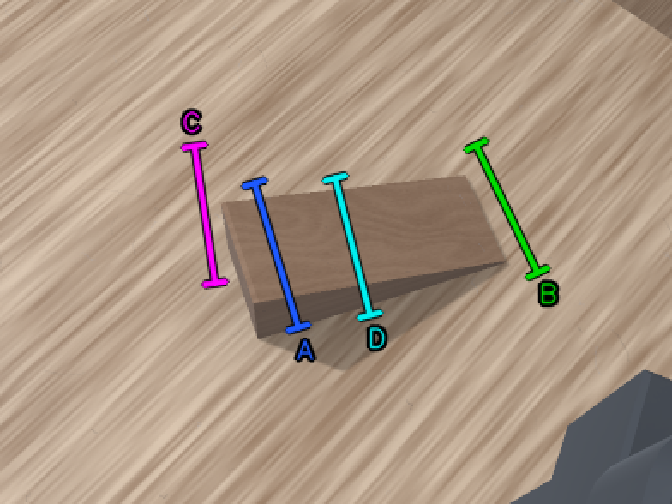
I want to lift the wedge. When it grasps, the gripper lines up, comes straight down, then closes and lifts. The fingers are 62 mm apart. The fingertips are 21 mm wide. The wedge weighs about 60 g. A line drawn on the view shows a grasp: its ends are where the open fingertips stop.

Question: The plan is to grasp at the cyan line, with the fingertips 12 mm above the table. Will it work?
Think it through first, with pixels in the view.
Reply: Open fingertips: [335, 178] and [370, 315]
Way in: clear.
The fingers overlap it by 17 mm from their tips.
Width at the pads: 44 mm
Once gripped, the pads press on it about 5° from head-on.
Weight: about 60 g
Center of mass: [331, 252], 9 mm horizontally from the middle of where it's gripped
The pads can hold that.
Answer: Yes.
